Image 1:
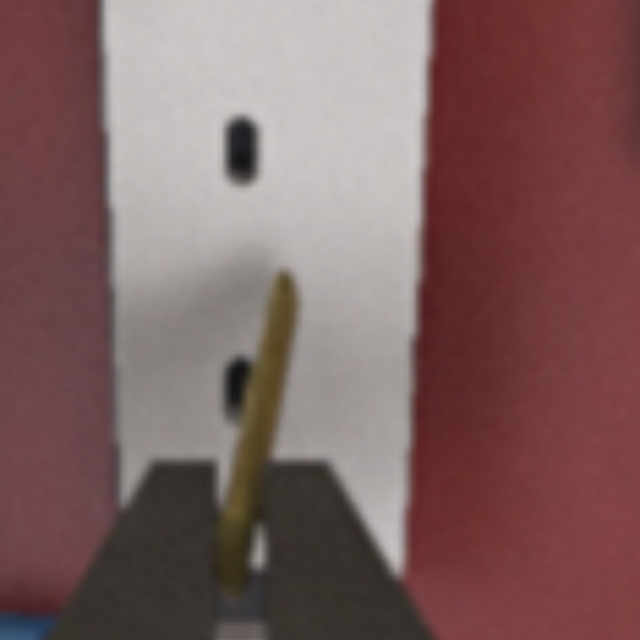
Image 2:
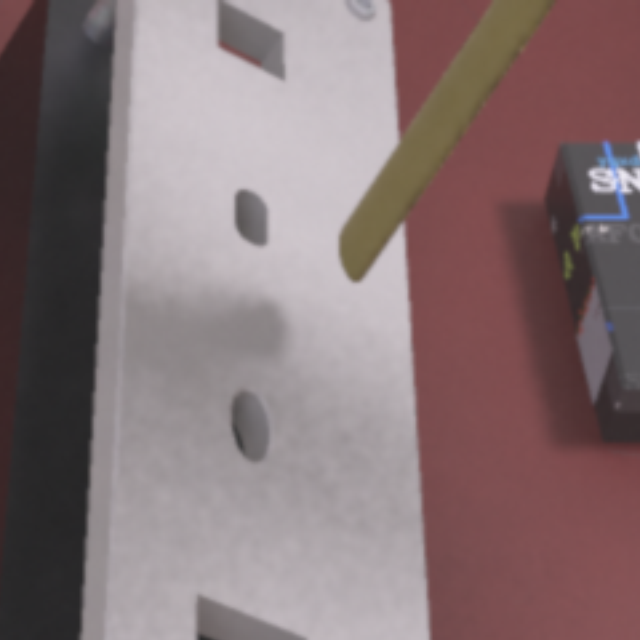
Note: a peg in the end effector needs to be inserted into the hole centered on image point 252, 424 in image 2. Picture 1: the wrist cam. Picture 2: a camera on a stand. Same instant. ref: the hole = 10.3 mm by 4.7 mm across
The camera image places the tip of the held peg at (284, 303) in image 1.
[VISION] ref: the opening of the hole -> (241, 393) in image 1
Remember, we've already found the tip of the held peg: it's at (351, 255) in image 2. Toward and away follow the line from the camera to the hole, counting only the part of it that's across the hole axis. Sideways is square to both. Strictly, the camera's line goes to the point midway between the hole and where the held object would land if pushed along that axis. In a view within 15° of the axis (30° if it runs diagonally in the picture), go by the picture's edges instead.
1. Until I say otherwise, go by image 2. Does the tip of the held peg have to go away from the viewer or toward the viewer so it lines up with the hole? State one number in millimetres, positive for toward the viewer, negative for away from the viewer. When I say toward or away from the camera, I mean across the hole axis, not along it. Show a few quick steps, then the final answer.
Image 2: leading end at (351, 255), hole at (252, 424)
Image 1: leading end at (284, 303), hole at (241, 393)
Let g be the gap along the axis, d the offset away from image 2's camera, and s the offset to the right in image 2
s ≈ -3.9 mm
In image 2 it looks 20.0 mm out along the axis: 0.8 g + 0.59 d + 0.01 s = 20.0
In image 1 it looks -10.5 mm out along the axis: 0.44 g - 0.78 d + 0.44 s = -10.5
Solving: g = 11.8 mm, d = 17.9 mm
=> 17.9

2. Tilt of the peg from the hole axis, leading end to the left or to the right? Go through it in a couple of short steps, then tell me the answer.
Leading end at (351, 255)
30 mm back along its center line: (502, 33)
If it were straight, that would be at (532, 47)
The difference has a component of 31.4 px to the left
At about 10.45 px/mm, that's 31.4 / 10.45 = 3.0 mm
Its tail end leans asin(3.0 / 30) = 6° that way, so its leading end points to the right
=> Right
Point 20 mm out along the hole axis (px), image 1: (243, 468)
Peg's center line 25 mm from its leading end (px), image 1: (265, 397)
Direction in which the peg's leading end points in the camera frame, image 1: [0.10, -0.42, 0.90]
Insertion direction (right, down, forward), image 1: [-0.01, -0.42, 0.91]
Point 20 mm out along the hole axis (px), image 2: (363, 299)
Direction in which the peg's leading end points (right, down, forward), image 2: [-0.38, 0.52, 0.77]
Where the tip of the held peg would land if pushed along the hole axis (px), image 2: (289, 326)
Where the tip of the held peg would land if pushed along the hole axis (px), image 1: (281, 266)
